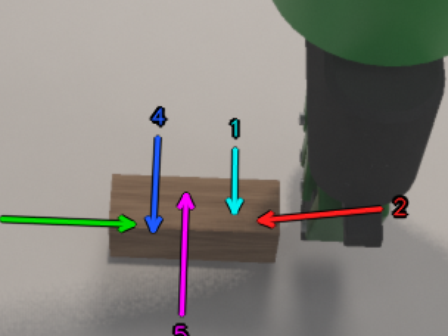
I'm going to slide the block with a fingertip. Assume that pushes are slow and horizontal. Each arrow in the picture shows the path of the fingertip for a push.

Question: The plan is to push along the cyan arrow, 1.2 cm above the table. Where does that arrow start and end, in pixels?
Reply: From [235, 149] to [234, 211]

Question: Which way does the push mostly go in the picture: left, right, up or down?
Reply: down

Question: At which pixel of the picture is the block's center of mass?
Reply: [193, 218]

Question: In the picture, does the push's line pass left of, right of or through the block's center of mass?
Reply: Right of it

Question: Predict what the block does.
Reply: It slides, and turns clockwise by about 30° (seen from above).
